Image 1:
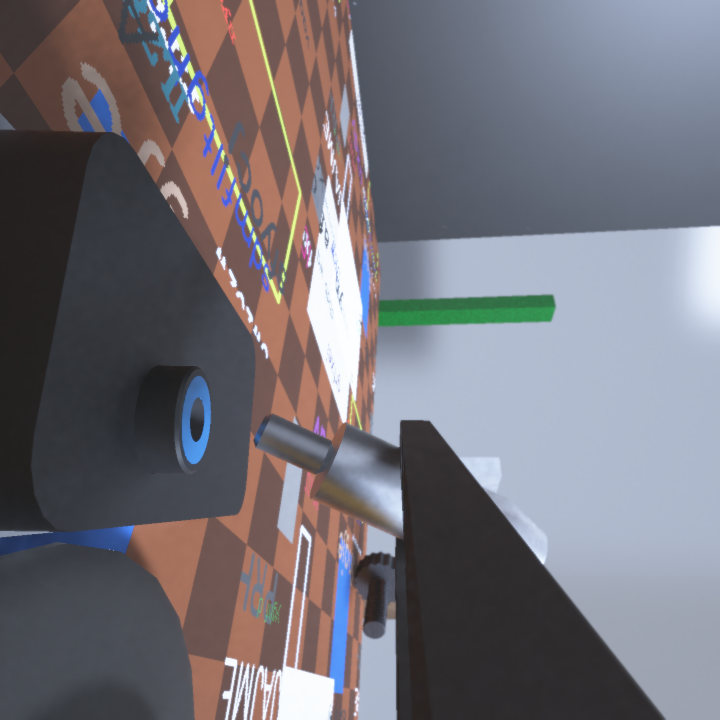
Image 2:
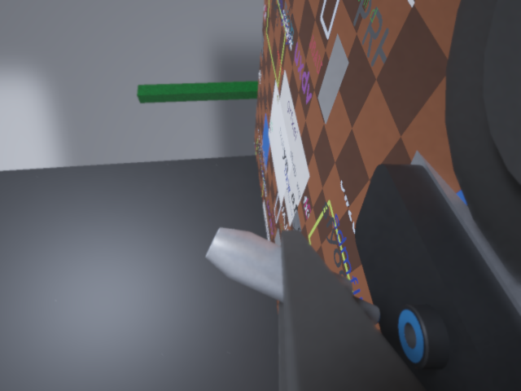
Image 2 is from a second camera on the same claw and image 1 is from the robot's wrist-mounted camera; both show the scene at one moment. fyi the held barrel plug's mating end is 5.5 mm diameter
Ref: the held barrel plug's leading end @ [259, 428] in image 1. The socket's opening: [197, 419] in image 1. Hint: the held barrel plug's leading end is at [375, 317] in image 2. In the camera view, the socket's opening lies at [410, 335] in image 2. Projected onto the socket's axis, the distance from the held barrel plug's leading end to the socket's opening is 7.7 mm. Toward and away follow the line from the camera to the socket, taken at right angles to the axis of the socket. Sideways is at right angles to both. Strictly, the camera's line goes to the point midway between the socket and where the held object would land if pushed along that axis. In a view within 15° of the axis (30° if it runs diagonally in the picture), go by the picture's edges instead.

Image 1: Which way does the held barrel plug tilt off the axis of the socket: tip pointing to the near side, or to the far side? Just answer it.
near side

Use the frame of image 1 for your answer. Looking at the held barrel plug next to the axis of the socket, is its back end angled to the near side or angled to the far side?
far side

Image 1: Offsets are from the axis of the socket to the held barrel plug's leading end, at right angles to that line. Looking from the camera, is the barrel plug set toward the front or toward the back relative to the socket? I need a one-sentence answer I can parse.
It is set toward the back.

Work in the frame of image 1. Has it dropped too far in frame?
Yes

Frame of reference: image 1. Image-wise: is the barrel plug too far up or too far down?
Too far down
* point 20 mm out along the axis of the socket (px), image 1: [344, 422]
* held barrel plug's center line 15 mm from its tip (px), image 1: [352, 470]
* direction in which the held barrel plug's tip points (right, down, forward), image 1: [-0.89, -0.44, -0.12]
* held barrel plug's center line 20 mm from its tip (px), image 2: [307, 286]
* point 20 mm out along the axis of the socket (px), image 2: [330, 334]
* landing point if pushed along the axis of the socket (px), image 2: [404, 317]
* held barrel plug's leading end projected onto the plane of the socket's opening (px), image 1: [206, 427]

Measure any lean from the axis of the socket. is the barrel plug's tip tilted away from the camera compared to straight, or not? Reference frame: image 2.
yes

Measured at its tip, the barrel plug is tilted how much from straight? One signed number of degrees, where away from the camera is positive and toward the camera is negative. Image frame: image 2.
+16°

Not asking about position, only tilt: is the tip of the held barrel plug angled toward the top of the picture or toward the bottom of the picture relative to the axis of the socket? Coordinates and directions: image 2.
down
